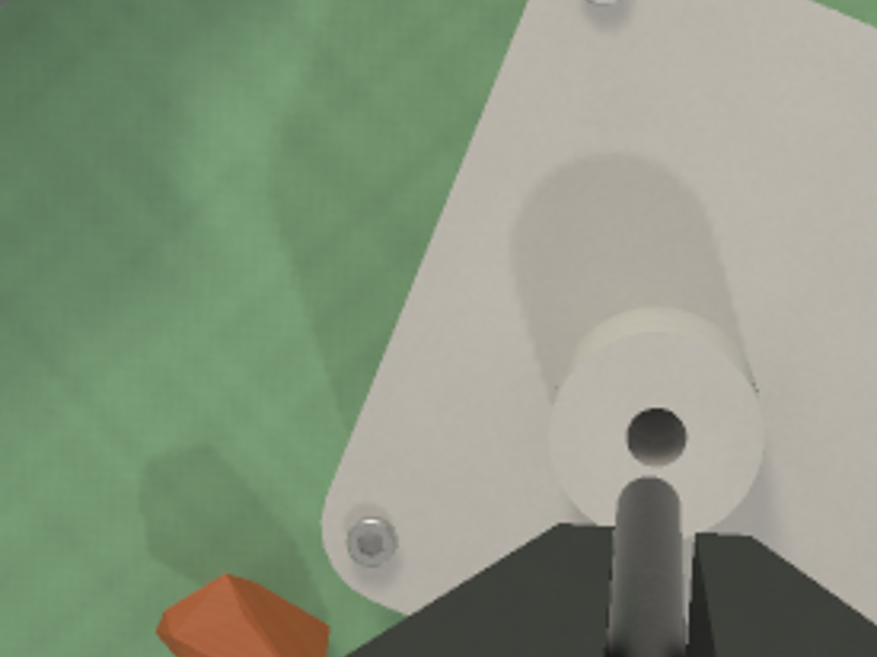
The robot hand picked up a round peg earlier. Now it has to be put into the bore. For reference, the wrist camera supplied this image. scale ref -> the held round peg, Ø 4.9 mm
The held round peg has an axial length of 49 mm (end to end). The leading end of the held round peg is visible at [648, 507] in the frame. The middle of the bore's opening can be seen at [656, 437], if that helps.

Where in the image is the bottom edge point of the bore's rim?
[656, 467]
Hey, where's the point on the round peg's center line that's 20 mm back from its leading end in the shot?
[647, 585]
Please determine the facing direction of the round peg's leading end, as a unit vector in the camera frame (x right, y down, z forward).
[0.01, -0.16, 0.99]
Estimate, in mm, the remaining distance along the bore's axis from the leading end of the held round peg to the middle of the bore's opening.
Hard to tell from nearly end-on: about 20 to 40 mm. A side view would help.
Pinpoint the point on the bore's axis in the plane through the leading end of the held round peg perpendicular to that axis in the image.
[656, 510]
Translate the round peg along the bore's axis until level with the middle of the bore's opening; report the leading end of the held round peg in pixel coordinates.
[650, 435]
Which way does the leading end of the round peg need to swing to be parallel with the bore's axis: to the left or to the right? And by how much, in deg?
0°
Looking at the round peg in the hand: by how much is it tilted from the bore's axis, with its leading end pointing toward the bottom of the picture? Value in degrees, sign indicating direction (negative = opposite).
0
